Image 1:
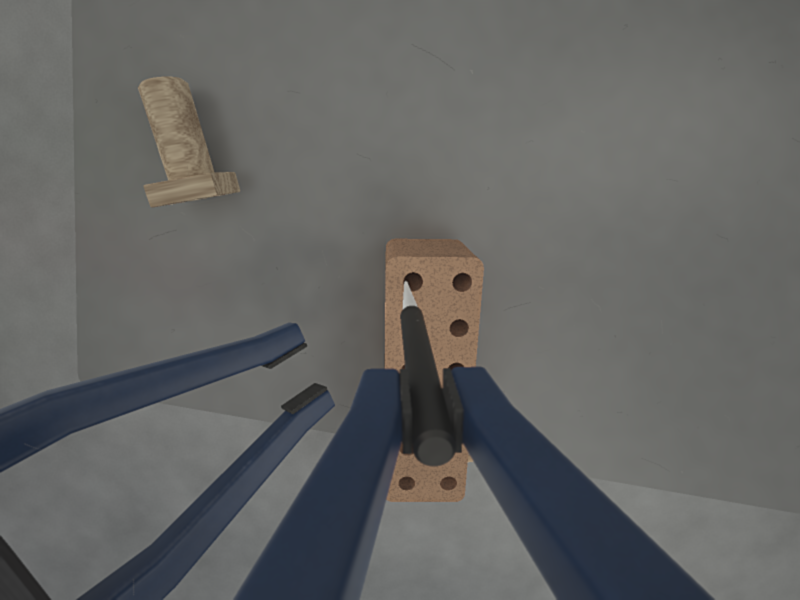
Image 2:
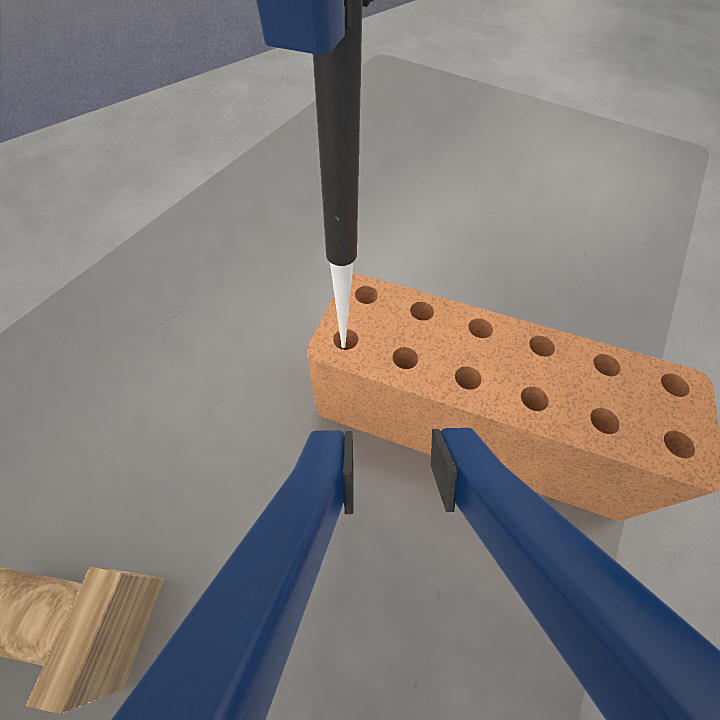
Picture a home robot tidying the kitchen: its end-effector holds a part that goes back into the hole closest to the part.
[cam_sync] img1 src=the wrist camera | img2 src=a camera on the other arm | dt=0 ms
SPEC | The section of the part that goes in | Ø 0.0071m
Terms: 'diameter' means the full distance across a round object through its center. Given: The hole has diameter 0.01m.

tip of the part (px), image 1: (405, 282)
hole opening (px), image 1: (413, 281)
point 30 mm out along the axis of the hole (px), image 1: (417, 300)
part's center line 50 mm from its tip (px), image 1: (411, 318)
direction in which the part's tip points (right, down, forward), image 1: [-0.01, -0.30, 0.96]
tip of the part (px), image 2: (343, 346)
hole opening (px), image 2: (345, 339)
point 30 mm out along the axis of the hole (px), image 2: (345, 287)
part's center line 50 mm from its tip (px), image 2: (341, 249)
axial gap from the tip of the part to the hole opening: 0.02 cm
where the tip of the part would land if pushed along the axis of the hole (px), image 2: (343, 346)
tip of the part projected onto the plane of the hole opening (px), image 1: (405, 282)

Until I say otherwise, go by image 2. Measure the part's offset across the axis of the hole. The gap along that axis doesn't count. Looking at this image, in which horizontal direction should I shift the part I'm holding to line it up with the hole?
To the right.

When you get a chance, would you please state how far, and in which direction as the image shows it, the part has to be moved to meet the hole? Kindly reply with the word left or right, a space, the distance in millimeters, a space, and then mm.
right 0.9 mm

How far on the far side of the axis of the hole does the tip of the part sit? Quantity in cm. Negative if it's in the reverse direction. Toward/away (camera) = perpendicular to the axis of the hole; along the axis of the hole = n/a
-0.35

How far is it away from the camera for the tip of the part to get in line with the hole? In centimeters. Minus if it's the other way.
0.35
